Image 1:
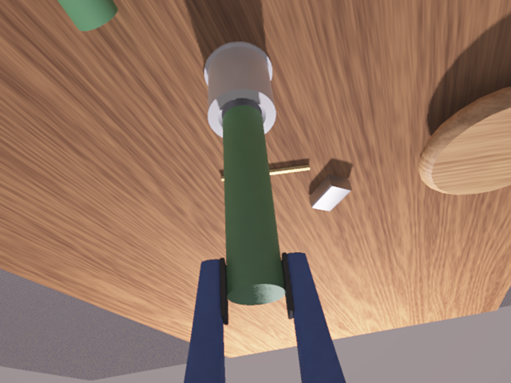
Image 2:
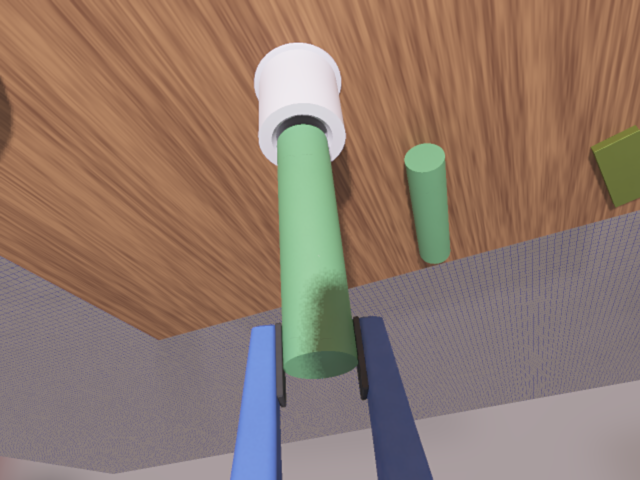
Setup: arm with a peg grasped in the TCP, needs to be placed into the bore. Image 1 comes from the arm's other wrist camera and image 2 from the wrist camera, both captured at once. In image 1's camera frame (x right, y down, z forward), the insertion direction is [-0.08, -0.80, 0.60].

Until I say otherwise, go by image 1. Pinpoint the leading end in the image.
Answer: (242, 121)
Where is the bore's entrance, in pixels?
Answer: (242, 117)
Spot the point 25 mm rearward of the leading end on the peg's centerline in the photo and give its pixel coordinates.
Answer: (245, 160)
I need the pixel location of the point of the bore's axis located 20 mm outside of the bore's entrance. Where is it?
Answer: (244, 147)
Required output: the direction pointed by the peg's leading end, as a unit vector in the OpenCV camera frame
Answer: [-0.08, -0.80, 0.60]
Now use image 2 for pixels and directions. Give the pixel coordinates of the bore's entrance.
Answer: (302, 139)
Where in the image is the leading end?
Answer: (302, 145)
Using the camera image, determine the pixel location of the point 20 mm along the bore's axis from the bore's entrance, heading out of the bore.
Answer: (305, 177)
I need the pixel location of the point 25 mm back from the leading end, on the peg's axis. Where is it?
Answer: (306, 195)
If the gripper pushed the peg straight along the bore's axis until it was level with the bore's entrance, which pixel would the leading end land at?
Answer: (302, 140)
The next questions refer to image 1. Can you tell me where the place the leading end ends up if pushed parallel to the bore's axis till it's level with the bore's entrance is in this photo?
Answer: (242, 116)
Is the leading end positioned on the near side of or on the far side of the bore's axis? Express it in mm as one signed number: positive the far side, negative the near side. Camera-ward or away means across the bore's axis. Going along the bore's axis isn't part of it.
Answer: -0.2
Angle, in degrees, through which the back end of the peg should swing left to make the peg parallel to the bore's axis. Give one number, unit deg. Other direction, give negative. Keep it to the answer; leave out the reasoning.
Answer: 0
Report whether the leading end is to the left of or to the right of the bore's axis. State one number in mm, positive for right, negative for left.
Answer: 0.1
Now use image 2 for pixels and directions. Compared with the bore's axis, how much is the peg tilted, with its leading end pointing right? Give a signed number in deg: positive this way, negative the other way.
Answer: 0
